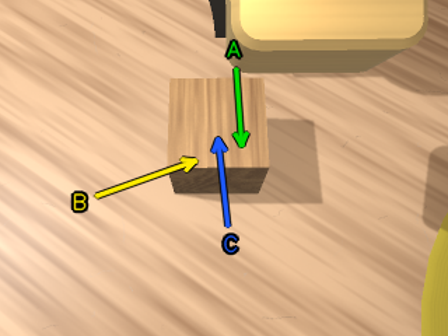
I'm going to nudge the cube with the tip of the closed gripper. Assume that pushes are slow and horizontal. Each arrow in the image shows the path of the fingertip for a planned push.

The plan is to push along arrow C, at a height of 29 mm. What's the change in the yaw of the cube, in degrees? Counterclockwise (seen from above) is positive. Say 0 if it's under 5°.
0
